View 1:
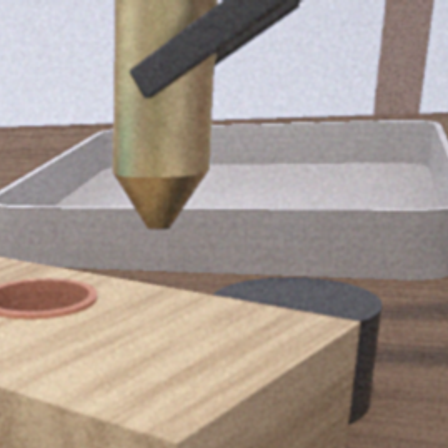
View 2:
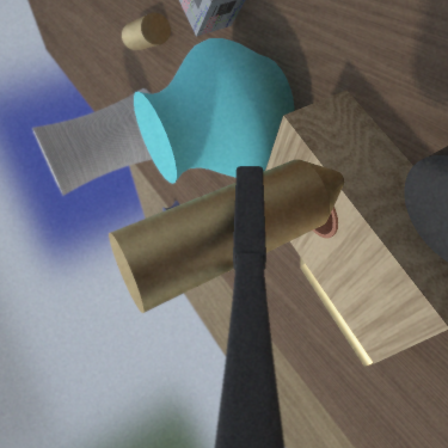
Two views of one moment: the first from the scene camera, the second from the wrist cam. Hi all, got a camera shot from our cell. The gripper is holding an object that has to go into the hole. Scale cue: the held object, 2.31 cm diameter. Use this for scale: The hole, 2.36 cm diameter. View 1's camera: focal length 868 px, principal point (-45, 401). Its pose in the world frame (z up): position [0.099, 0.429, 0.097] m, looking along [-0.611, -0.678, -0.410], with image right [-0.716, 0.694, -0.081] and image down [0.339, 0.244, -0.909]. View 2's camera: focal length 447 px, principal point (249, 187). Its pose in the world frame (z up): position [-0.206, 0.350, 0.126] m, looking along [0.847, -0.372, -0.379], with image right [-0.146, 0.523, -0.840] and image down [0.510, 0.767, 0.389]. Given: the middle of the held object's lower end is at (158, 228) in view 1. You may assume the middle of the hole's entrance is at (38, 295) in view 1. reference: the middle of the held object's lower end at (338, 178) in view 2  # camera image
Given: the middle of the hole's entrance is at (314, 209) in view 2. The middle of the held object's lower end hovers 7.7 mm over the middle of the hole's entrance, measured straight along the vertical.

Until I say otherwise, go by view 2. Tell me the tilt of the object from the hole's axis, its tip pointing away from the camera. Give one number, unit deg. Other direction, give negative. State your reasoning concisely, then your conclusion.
Tip at (338, 178)
50 mm back along its center line: (207, 236)
If it were straight, that would be at (208, 243)
The difference has a component of 2.2 px towards the camera
At about 0.88 px/mm, that's 2.2 / 0.88 = 2.5 mm
Its back end leans asin(2.5 / 50) = 3° that way, so its tip points away from the camera
Answer: 3
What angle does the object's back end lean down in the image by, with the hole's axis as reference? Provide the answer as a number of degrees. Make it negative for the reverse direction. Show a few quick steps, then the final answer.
Tip at (338, 178)
50 mm back along its center line: (207, 236)
If it were straight, that would be at (208, 243)
The difference has a component of 6.3 px up in the image
At about 3.44 px/mm, that's 6.3 / 3.44 = 1.8 mm
Its back end leans asin(1.8 / 50) = 2° that way, so its tip points down in the image
Answer: -2
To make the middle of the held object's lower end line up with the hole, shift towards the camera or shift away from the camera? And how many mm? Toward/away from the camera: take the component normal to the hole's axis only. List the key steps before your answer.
View 2: tip at (338, 178), hole at (314, 209)
View 1: tip at (158, 228), hole at (38, 295)
Let g be the gap along the axis, d the offset away from view 2's camera, and s the offset downward in view 2
s ≈ -5.9 mm
In view 2 it looks -11.9 mm out along the axis: 0.88 g + 0.48 d + 0.01 s = -11.9
In view 1 it looks 30.7 mm across the axis (right is positive): -0.86 d + 0.51 s = 30.7
Solving: g = 7.9 mm, d = -39.2 mm
Answer: away, 39.2 mm
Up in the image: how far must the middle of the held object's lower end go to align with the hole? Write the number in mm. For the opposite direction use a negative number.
-5.9
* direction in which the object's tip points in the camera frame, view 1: [0.05, 0.93, 0.36]
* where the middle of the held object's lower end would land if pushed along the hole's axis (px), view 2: (355, 170)
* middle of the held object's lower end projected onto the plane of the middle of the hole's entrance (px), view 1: (158, 258)
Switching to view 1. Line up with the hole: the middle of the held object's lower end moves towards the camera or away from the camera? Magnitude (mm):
towards, 27.1 mm
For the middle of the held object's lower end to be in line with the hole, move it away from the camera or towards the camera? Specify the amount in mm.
towards, 27.1 mm
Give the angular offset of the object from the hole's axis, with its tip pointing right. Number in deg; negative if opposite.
-1
